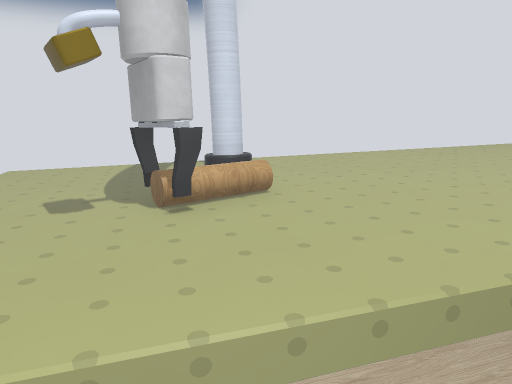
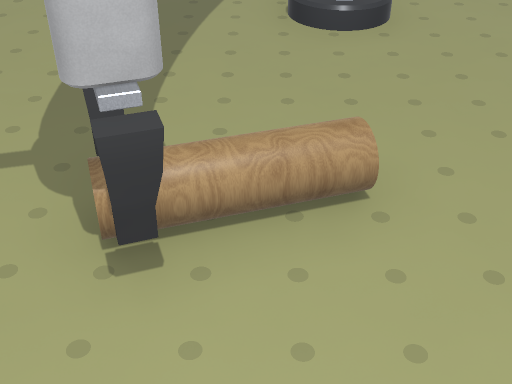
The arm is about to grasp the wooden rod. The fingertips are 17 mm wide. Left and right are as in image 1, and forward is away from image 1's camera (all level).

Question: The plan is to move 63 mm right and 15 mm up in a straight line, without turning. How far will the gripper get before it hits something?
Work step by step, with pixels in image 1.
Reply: Path of the gripper's tip: (166, 190) to (227, 174)
Height above the table: 14 mm to 29 mm
After 49 mm, a finger hits the wooden rod at (189, 175).
Answer: About 49 mm
